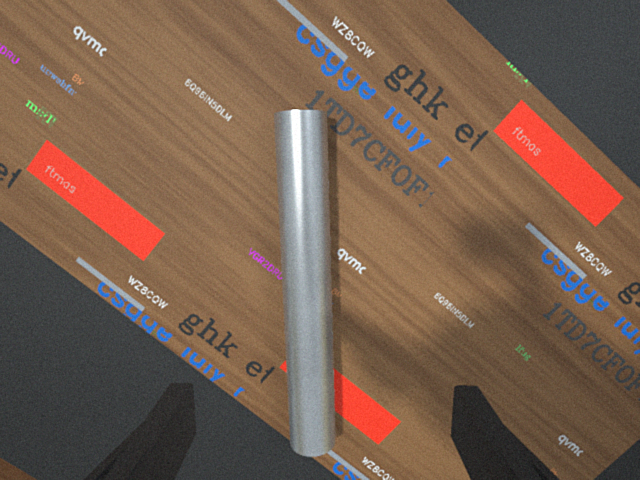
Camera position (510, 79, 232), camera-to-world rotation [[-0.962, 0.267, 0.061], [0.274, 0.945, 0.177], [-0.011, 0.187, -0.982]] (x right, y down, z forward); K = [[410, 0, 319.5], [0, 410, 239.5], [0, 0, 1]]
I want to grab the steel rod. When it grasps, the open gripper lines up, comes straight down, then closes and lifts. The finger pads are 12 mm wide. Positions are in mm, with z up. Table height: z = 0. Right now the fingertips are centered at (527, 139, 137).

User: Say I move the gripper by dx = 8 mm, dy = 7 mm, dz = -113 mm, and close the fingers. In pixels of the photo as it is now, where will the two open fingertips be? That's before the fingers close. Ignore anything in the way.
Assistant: (250, 299) and (374, 300)

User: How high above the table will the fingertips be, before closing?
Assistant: 23 mm

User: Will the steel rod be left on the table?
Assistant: Yes.

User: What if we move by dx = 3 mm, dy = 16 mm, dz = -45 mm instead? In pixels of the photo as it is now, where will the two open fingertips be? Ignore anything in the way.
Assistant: (238, 376) and (416, 377)

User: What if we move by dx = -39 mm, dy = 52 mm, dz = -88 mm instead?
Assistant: (361, 375) and (498, 376)

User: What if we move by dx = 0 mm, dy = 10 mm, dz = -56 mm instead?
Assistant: (247, 347) and (414, 349)

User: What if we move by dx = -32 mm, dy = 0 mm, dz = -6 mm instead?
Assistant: (315, 367) and (563, 369)
